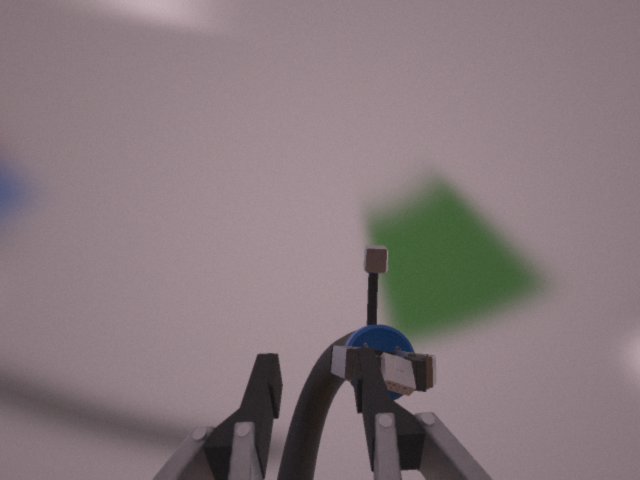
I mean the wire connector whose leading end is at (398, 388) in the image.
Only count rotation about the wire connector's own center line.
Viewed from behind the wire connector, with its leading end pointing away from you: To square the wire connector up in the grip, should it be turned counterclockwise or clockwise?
clockwise
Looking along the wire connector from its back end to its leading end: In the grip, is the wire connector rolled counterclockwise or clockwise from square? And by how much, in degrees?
16.2° counterclockwise
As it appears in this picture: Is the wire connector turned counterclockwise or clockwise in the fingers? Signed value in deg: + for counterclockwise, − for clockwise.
-16.2
